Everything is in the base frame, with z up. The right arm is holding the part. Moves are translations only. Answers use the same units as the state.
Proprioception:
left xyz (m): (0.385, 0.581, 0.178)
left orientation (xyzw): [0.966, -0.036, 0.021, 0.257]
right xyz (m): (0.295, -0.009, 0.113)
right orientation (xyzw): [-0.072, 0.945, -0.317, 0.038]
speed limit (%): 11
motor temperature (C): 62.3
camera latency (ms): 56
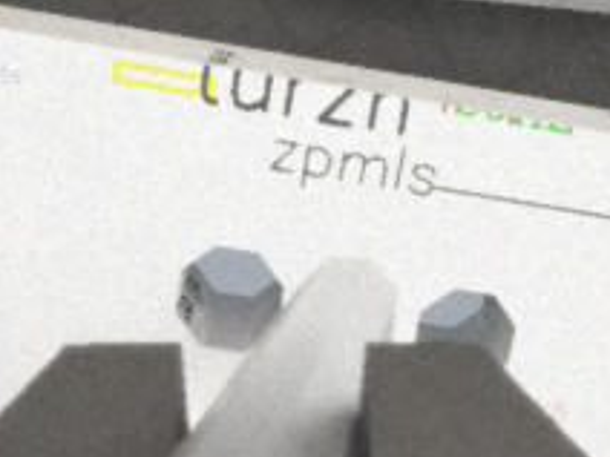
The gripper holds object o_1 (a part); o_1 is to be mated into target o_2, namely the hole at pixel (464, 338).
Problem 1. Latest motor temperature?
62.3 C
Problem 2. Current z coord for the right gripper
0.113
